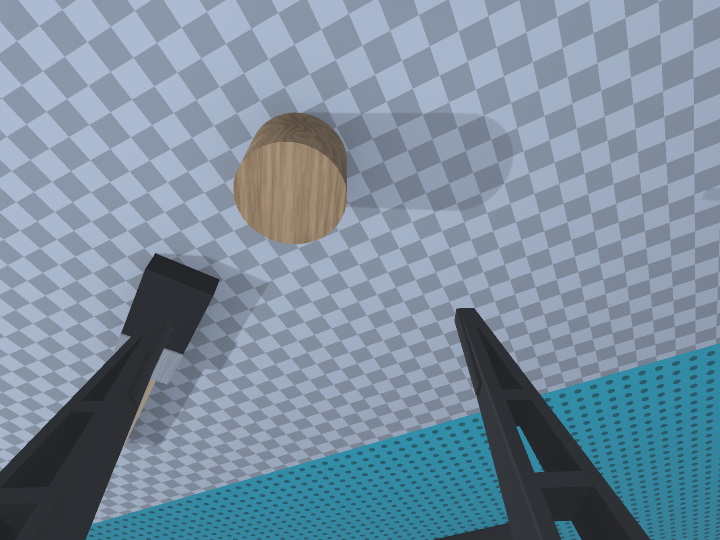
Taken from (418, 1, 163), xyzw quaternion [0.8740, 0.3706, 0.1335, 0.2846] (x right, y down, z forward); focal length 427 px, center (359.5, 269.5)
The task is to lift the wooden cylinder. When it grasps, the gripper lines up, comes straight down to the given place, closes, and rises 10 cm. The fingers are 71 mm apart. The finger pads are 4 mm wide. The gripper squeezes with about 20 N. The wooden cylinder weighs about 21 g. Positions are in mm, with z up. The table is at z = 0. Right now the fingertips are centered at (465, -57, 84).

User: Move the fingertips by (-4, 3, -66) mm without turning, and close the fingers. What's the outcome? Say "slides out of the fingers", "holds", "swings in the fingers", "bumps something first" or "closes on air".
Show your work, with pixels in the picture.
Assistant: Open fingertips: (226, 187) and (419, 183)
Their height above the table: 18 mm
Way in: clear.
The fingers overlap it by 12 mm from their tips.
Width at the pads: 37 mm
Once gripped, the pads press on it head-on.
Weight: about 21 g
Center of mass: (295, 178), 2 mm horizontally from the middle of where it's gripped
The pads can hold that.
Answer: holds
